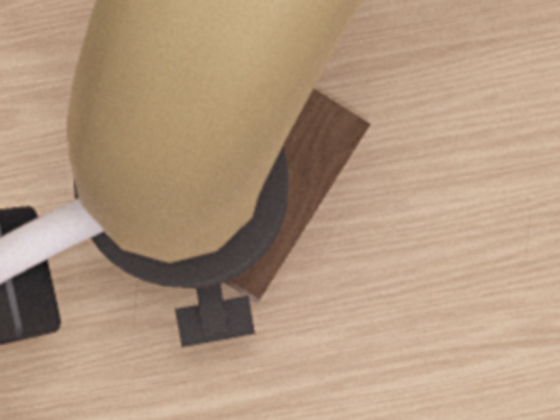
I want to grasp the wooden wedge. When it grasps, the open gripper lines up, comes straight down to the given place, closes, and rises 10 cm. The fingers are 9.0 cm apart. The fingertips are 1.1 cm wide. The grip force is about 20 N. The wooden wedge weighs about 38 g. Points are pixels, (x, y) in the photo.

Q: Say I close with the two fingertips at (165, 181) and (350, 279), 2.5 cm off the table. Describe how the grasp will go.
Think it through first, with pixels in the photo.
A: Way in: clear.
The fingers overlap it by 0.5 cm from their tips.
Width at the pads: 3.3 cm
Once gripped, the pads press on it about 5° from head-on.
Weight: about 38 g
Center of mass: (267, 218), 0.7 cm horizontally from the middle of where it's gripped
The pads can hold that.
Answer: It's held firmly, and lifts cleanly.
